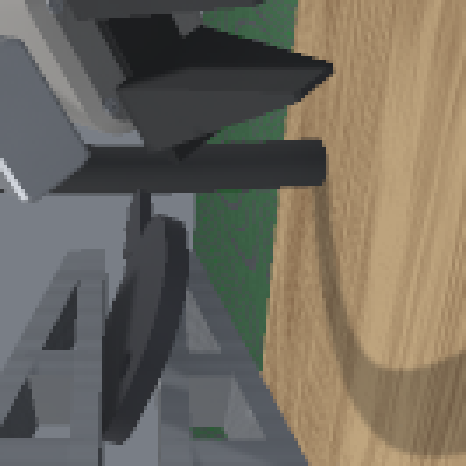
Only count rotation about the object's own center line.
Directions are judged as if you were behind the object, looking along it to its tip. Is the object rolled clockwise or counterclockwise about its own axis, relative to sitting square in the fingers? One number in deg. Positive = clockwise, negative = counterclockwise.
20
